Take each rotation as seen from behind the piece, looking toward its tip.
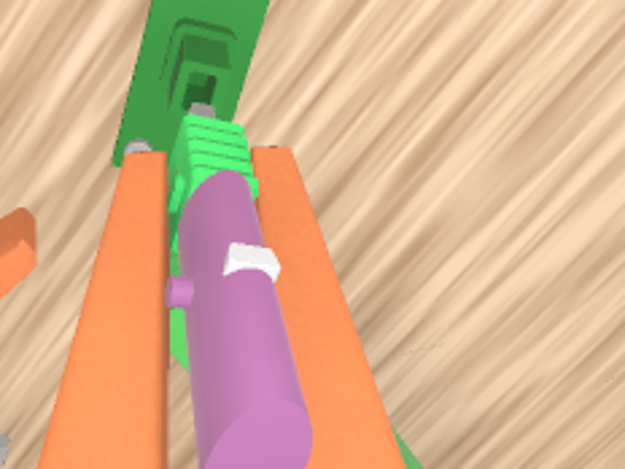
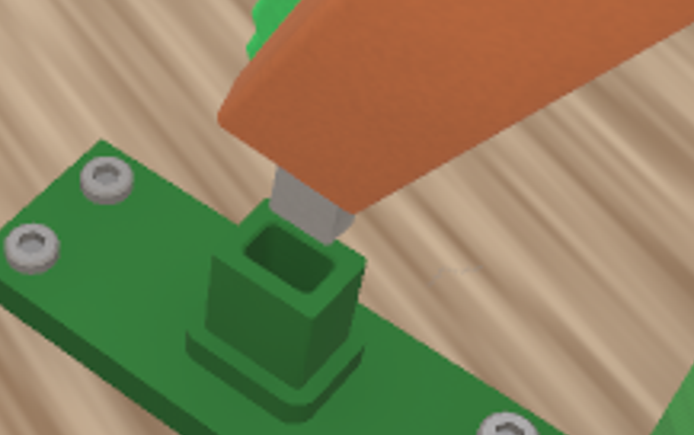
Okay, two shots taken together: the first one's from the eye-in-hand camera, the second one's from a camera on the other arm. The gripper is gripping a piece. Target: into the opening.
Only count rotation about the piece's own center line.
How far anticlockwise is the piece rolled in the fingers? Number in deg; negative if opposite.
-18
